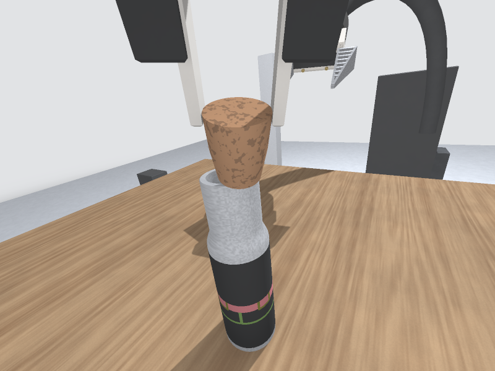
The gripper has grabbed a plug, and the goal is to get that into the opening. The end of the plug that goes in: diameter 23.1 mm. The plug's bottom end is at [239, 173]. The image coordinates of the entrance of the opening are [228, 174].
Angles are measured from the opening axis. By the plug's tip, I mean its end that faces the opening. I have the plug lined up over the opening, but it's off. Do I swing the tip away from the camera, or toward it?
Toward the camera.
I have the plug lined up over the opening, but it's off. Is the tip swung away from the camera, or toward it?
Away from the camera.
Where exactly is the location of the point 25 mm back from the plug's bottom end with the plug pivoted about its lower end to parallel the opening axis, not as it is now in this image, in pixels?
[232, 114]
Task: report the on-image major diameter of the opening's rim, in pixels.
47 px
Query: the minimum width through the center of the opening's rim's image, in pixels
16 px
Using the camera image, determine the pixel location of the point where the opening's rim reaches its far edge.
[228, 167]
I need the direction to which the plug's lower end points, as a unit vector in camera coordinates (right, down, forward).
[0.00, 0.73, 0.69]
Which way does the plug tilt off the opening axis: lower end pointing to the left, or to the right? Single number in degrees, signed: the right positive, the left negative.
-3
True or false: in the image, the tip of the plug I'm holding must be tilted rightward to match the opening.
True
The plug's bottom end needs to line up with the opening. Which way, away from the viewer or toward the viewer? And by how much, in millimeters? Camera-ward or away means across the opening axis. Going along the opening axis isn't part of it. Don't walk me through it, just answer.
Away, 14.4 mm
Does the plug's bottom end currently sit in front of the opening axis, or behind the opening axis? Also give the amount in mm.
In front, 14.4 mm
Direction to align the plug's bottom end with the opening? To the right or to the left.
Left
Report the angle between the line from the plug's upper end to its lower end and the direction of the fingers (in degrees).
0 degrees
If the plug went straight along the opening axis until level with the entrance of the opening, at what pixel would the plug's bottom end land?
[240, 183]
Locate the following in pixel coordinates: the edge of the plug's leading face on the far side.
[237, 161]
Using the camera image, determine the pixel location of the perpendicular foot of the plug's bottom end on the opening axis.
[227, 165]
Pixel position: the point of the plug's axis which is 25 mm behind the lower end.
[237, 120]
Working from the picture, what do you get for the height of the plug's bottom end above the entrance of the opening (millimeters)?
4.7 mm
